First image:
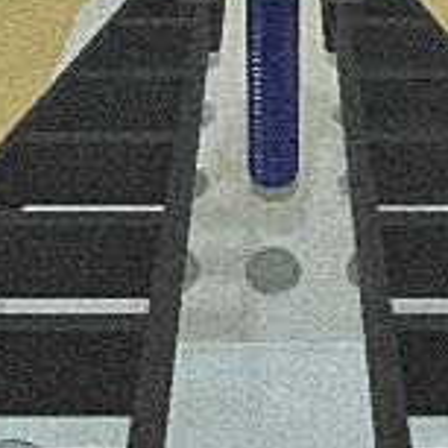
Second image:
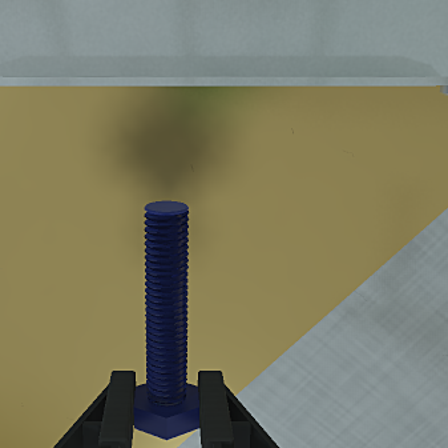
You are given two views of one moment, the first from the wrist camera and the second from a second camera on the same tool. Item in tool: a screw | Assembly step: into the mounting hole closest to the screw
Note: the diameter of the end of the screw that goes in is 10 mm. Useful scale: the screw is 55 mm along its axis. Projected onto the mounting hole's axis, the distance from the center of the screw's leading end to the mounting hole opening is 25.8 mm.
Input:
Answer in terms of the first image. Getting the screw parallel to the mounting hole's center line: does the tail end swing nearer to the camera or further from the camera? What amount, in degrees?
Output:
0°
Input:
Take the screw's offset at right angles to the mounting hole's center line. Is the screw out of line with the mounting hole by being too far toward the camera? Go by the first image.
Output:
Yes
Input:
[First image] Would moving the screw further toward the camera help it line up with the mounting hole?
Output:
No
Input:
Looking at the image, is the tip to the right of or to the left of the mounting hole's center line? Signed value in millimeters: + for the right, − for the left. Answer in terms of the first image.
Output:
0.0
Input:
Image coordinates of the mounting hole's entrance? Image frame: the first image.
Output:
[273, 266]
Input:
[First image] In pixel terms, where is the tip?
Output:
[273, 171]
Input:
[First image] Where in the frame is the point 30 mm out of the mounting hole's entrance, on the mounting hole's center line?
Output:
[273, 144]
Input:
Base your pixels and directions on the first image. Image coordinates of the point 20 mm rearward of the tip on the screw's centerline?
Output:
[273, 82]
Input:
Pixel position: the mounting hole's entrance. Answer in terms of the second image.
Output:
[166, 80]
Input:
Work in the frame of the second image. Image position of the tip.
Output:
[166, 206]
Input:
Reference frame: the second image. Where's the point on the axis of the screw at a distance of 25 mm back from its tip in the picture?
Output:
[166, 311]
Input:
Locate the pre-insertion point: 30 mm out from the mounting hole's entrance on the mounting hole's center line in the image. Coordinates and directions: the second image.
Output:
[166, 221]
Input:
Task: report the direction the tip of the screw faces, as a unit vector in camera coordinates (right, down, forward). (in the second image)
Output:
[0.00, -0.94, -0.35]
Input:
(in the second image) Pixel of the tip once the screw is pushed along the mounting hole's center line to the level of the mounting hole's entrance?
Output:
[166, 81]
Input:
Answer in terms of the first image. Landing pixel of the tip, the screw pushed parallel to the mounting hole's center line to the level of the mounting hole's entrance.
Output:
[273, 277]
